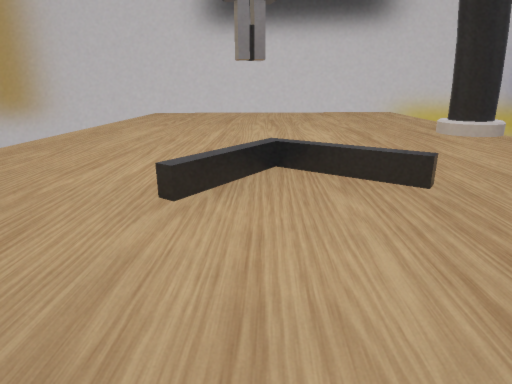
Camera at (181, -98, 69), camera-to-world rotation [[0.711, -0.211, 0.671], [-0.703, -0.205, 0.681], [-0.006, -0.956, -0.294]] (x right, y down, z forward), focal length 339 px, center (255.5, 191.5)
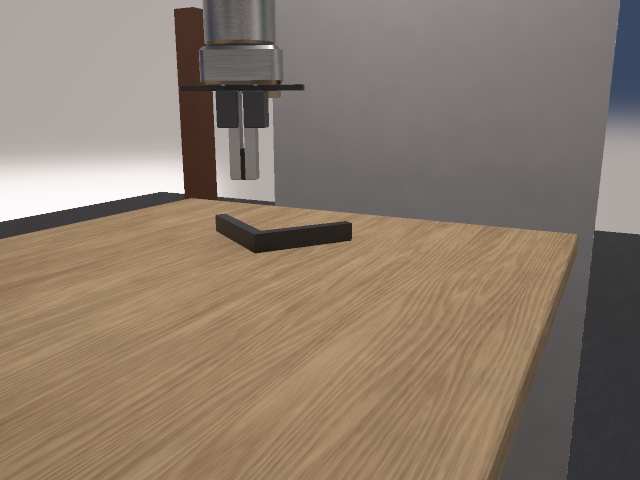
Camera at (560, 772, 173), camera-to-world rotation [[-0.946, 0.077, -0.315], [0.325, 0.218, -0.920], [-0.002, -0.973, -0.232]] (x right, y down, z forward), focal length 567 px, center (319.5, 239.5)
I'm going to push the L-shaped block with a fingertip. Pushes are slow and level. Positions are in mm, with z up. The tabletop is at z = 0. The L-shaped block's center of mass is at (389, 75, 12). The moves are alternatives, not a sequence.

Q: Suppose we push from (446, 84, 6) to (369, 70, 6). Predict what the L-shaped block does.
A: It slides along with almost no turn.

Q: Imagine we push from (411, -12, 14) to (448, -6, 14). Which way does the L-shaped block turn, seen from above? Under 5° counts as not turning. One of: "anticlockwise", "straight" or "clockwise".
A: anticlockwise

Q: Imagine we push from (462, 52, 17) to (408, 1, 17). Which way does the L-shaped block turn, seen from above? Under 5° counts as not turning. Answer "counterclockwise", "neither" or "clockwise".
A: clockwise

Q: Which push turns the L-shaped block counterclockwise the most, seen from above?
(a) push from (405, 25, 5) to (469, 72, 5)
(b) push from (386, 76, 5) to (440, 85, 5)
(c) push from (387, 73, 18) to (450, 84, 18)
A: (a)
